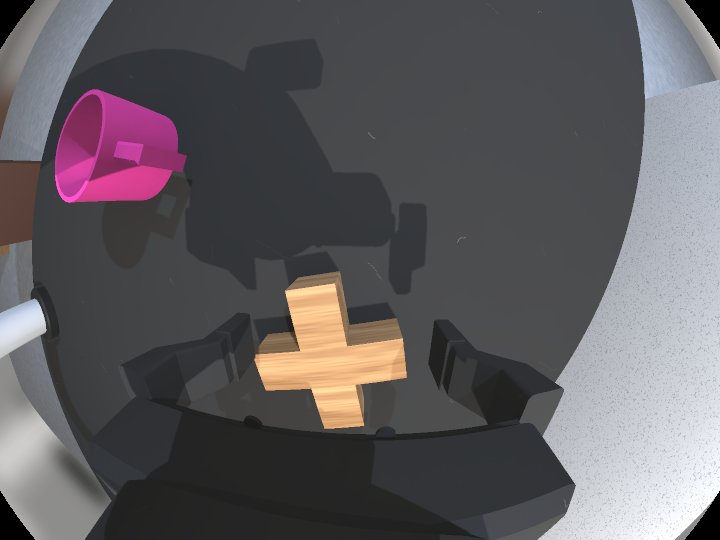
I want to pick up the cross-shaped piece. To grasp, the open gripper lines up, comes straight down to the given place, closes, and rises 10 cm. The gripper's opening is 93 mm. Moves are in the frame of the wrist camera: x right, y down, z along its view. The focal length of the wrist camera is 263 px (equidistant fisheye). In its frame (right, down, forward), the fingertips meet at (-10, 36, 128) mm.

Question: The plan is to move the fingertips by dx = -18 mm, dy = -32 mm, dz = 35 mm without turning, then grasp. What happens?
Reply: It's held firmly, and lifts cleanly.
